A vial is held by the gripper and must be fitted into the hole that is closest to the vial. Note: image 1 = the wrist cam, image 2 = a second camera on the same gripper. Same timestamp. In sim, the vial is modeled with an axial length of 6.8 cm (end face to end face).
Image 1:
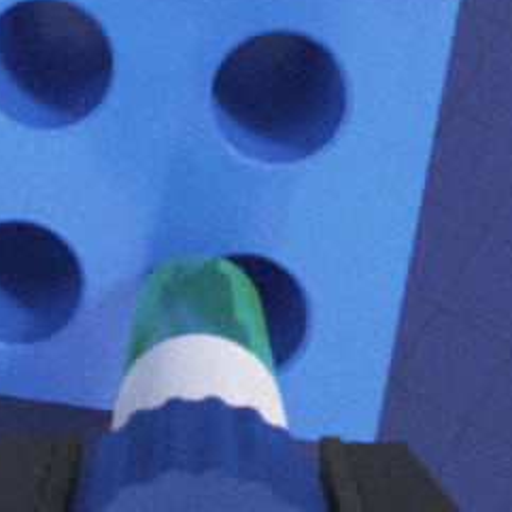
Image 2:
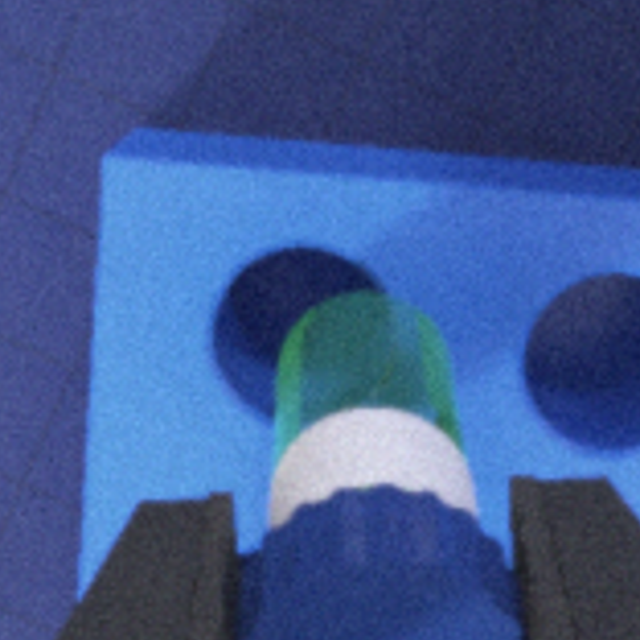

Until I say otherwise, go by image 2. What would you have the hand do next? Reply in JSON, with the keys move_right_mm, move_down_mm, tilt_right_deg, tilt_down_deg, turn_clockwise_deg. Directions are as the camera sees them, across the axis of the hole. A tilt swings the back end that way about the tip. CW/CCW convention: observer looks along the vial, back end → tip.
{"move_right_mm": -6.9, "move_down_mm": -2.6, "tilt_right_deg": -1, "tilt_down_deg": -9, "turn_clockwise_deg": 0}
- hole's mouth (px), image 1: (242, 319)
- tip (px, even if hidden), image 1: (198, 315)
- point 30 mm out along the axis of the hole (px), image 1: (256, 442)
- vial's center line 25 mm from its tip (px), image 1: (198, 386)
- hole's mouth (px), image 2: (301, 337)
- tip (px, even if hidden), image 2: (364, 371)
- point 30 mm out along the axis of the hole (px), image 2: (292, 399)
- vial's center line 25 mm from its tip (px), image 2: (369, 465)
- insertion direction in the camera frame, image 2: [0.07, -0.25, 0.97]
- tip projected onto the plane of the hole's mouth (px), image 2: (364, 361)
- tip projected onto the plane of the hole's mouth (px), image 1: (197, 299)
